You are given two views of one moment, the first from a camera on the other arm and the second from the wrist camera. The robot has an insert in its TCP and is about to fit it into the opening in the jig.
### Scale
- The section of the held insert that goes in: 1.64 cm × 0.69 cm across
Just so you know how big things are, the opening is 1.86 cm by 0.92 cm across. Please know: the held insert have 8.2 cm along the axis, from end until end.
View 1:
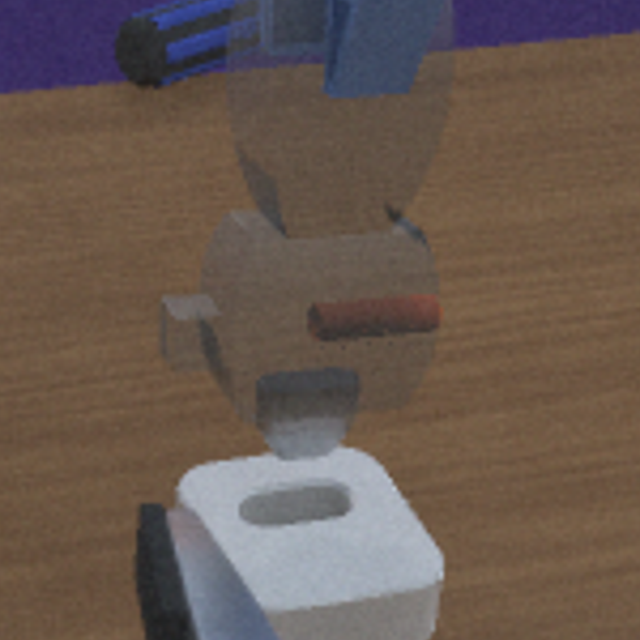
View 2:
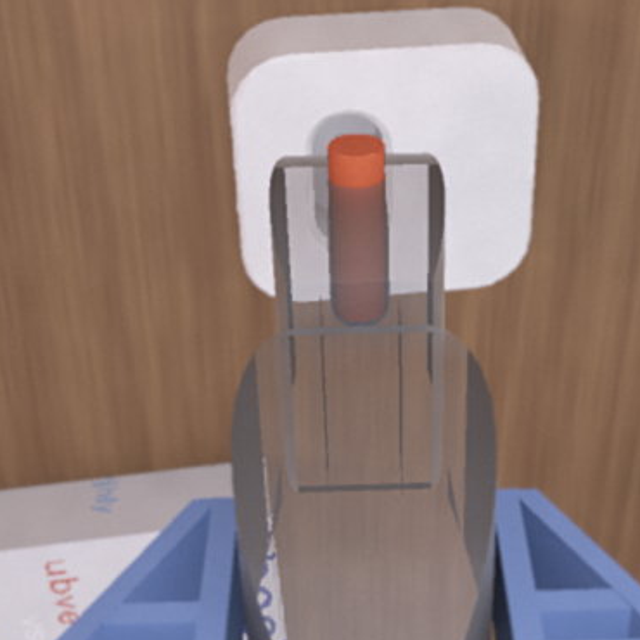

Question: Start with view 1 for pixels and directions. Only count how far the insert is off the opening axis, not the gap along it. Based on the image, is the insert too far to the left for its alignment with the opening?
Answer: No

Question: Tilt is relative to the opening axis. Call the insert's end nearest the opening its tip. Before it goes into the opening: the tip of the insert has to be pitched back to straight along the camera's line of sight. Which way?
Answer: Away from the lens

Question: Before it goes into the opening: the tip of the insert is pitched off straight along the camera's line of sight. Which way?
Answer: Toward the lens

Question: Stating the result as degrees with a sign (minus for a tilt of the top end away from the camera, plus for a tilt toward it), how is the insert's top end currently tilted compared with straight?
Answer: -6.4°
